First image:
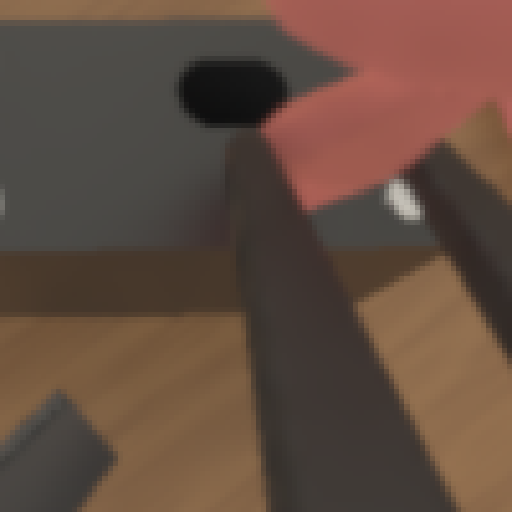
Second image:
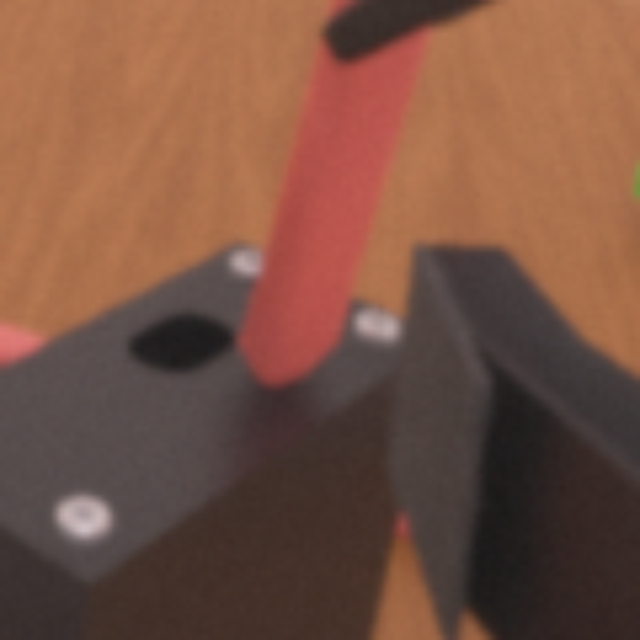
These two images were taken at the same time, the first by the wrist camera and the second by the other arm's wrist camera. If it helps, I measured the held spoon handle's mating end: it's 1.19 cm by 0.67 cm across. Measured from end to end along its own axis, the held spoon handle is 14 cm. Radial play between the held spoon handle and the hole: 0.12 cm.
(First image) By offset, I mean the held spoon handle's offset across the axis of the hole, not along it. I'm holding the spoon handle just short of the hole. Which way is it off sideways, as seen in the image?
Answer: Right.
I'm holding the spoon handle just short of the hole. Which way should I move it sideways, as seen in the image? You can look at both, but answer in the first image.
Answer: Left.
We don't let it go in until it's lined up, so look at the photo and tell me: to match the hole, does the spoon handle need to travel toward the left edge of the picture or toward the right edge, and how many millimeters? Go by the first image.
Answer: Toward the left edge, 3.9 mm
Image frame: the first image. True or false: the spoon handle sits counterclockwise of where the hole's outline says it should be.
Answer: False.
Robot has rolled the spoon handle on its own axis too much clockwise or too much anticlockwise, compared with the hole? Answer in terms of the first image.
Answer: clockwise
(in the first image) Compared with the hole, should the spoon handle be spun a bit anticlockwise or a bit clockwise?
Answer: anticlockwise
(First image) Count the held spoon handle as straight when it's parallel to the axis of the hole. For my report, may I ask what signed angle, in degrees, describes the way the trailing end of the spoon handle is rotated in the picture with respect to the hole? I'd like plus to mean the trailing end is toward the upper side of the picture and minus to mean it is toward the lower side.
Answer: -9°
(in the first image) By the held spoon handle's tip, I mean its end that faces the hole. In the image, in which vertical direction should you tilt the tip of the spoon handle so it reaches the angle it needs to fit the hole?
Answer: Down
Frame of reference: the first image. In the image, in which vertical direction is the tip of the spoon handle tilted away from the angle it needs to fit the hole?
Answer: Up
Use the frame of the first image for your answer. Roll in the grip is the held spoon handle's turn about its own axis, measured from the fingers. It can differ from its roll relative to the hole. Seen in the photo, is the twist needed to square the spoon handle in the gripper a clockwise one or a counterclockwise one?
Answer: It's a counterclockwise twist.
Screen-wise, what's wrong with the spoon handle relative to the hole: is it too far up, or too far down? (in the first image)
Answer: It's too far down on the screen.
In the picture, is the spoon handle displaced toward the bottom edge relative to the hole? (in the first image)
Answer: Yes
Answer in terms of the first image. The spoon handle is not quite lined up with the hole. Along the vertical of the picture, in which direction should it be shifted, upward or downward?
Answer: Upward
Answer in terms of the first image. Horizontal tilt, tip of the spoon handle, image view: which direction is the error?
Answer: Right
